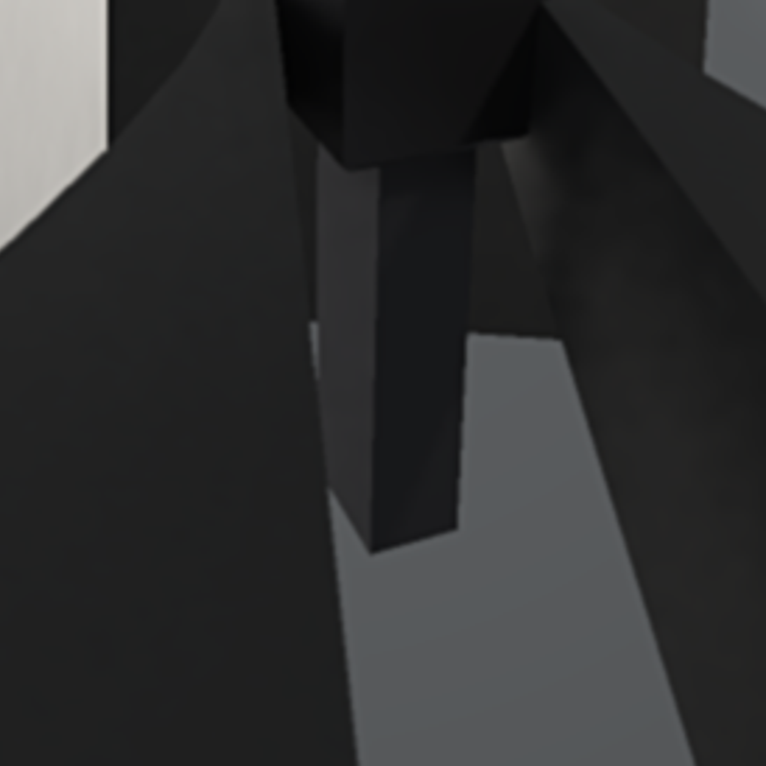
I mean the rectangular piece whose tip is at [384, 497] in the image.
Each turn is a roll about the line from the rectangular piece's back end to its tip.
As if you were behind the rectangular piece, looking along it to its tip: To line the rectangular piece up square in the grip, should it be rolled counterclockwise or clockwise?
Clockwise
